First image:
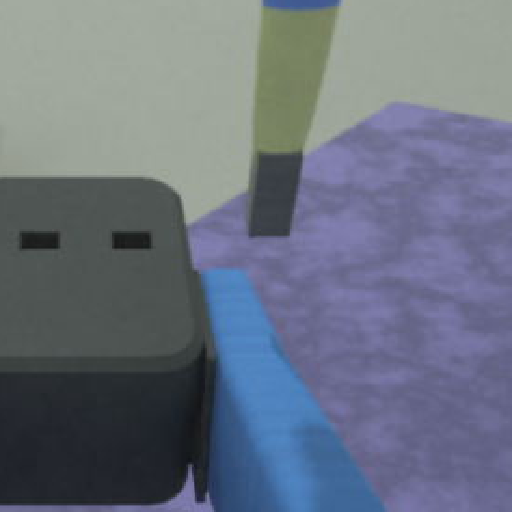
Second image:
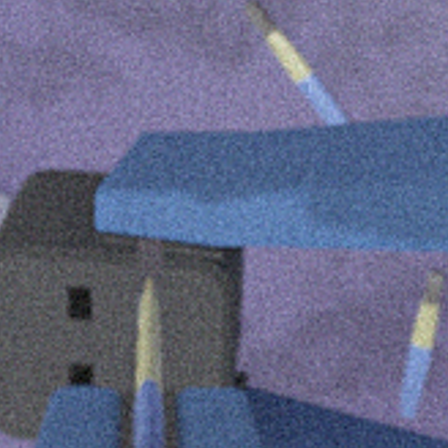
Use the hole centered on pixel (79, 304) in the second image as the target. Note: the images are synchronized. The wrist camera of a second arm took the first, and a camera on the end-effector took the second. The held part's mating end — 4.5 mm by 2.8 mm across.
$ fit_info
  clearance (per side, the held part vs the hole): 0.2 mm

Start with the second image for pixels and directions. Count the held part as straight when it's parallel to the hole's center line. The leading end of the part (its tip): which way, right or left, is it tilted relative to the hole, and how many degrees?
Left, 8°

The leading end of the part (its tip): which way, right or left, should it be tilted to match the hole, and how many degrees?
Right, 8°

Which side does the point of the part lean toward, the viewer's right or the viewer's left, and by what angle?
The viewer's left, 8°

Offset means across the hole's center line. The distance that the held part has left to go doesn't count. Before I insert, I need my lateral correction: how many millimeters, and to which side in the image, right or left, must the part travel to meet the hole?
6.3 mm, left

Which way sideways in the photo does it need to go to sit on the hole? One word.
left

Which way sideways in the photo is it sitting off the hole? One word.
right

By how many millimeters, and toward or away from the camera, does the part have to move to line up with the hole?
16.0 mm away from the camera.
